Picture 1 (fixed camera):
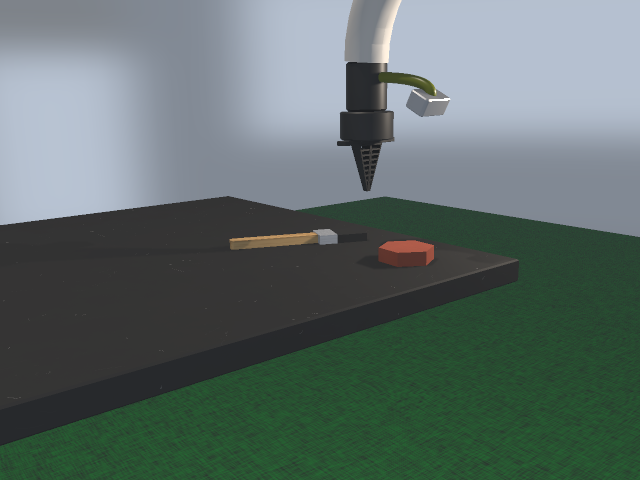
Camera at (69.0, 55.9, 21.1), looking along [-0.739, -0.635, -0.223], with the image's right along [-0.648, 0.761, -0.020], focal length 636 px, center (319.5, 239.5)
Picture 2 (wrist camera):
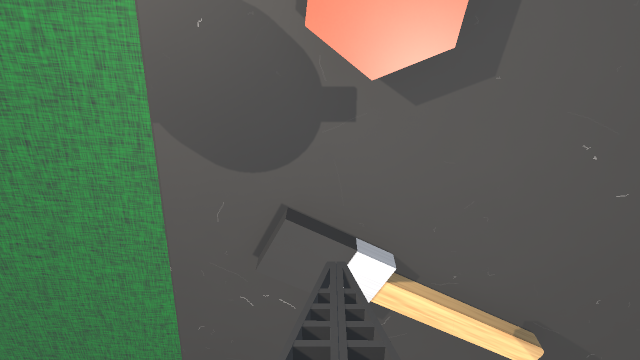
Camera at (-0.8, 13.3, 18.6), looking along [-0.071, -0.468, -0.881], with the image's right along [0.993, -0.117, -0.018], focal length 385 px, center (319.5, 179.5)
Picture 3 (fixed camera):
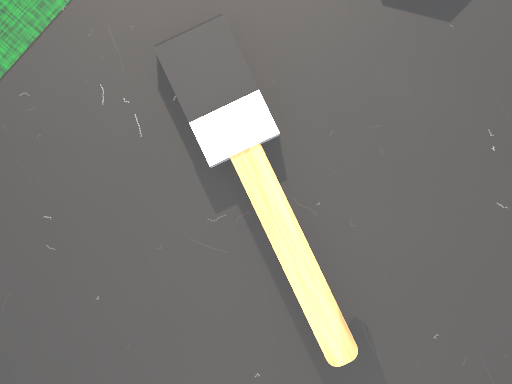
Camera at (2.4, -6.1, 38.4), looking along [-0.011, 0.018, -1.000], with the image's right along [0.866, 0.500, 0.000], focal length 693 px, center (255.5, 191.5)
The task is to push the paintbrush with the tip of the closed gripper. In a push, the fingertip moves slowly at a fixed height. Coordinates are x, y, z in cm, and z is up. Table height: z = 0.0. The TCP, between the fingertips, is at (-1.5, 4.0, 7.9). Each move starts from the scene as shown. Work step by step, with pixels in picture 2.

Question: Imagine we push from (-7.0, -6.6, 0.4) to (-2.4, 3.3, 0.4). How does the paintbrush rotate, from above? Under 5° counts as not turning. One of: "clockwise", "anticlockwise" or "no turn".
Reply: Center of mass: (387, 289)
Path: (268, 321) to (319, 186)
Looking along the push, its line passes 6.3 cm left of the center of mass.
Pushing on the left turns it clockwise.
Answer: clockwise

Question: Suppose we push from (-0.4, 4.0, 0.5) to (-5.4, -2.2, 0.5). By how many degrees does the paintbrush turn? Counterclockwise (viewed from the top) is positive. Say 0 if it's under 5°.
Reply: Center of mass: (387, 289)
Path: (354, 171) to (280, 269)
Looking along the push, its line passes 6.3 cm right of the center of mass.
Pushing on the right turns it counterclockwise.
Answer: 22

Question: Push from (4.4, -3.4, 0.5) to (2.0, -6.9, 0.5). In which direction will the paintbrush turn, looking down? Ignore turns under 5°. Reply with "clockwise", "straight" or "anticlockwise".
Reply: Center of mass: (387, 289)
Path: (442, 273) to (403, 316)
Looking along the push, its line passes 2.3 cm left of the center of mass.
Pushing on the left turns it clockwise.
Answer: clockwise
